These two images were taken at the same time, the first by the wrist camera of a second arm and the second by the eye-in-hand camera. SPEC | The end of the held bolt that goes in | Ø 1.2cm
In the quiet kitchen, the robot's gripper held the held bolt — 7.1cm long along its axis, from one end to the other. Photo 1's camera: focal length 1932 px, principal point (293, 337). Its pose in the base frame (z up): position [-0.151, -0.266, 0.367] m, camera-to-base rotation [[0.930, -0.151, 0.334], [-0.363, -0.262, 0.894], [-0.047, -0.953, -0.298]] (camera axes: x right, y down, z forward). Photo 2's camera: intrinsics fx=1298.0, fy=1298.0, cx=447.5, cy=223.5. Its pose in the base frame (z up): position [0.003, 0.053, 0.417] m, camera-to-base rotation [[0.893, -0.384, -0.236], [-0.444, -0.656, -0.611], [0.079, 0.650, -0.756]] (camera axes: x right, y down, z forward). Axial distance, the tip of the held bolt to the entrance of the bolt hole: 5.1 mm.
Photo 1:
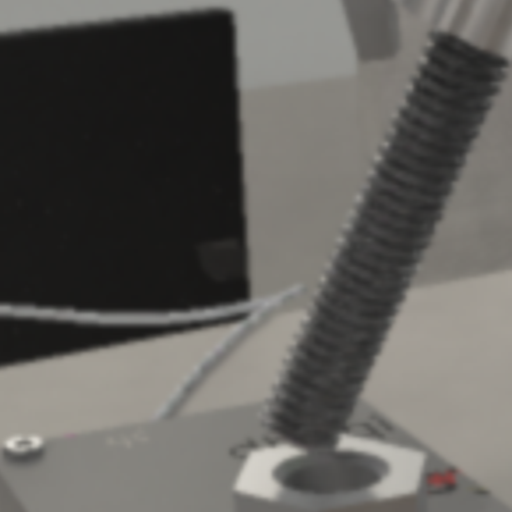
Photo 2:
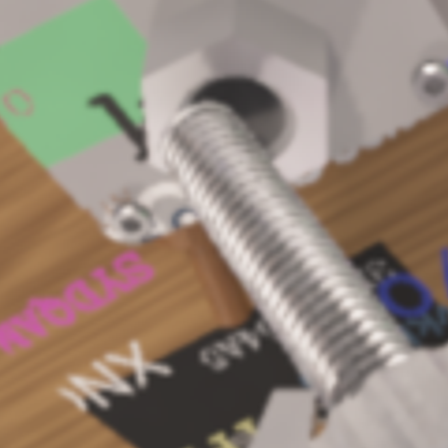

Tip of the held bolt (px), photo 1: (296, 433)
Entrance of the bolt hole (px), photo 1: (331, 471)
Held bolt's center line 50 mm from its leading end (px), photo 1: (446, 102)
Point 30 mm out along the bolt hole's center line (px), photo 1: (321, 258)
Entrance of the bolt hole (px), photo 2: (237, 123)
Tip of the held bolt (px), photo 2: (199, 138)
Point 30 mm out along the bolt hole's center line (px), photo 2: (226, 269)
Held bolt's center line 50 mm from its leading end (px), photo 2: (371, 380)
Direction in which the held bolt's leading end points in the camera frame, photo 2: [-0.50, -0.57, 0.65]
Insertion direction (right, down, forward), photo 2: [-0.08, -0.65, 0.76]
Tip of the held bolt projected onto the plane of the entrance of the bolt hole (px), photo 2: (201, 116)
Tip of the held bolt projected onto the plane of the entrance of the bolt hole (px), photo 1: (298, 467)

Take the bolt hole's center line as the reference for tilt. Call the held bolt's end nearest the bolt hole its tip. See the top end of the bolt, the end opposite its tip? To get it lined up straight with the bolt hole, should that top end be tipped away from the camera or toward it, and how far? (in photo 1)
Away from the camera, 3.4 degrees.

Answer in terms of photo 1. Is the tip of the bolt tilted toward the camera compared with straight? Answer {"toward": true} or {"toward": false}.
{"toward": false}

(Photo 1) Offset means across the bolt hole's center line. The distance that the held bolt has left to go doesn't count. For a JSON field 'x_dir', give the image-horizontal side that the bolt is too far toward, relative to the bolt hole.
left

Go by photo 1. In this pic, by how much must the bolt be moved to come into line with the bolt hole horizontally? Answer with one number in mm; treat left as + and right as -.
-4.5 mm

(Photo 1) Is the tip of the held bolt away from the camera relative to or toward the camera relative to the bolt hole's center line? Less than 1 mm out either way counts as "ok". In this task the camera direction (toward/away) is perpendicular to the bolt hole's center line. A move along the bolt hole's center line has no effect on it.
Away

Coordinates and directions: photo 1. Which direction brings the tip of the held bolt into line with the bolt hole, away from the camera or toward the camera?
Toward

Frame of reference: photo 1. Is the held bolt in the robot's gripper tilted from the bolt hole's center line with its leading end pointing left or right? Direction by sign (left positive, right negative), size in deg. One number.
25.4

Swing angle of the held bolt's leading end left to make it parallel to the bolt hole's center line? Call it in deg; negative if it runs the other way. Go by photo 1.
-25.4
